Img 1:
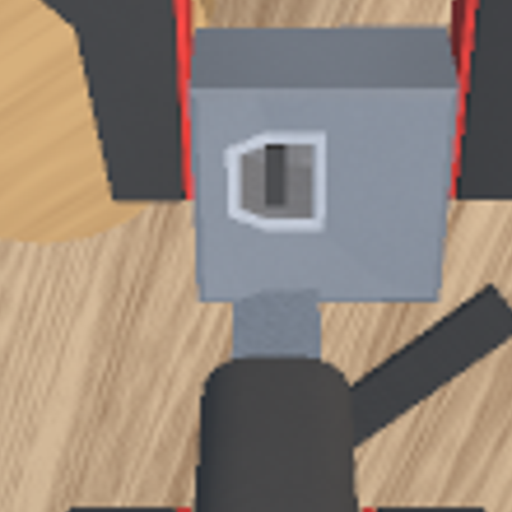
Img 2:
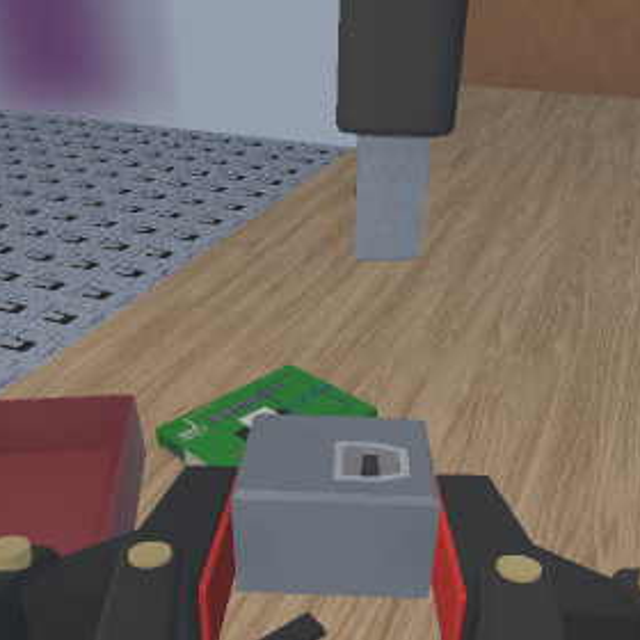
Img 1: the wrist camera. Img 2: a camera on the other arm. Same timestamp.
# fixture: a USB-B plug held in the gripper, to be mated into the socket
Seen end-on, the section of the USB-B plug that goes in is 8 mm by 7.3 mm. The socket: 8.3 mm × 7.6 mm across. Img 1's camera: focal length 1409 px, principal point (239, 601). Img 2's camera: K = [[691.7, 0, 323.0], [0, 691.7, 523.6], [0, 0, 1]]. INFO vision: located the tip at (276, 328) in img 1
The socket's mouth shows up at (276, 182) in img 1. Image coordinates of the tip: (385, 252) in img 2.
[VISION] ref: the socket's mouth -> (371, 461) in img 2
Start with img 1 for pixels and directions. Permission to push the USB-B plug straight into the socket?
Yes. It's lined up and straight, so push it straight in.
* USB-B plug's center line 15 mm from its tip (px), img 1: (275, 431)
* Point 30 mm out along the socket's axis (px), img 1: (276, 348)
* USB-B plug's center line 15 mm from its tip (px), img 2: (396, 97)
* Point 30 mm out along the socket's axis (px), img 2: (387, 223)
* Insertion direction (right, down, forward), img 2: [-0.02, 0.83, 0.56]
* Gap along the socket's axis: 0.0270 m
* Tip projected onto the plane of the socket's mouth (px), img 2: (371, 461)
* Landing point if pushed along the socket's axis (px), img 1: (276, 182)
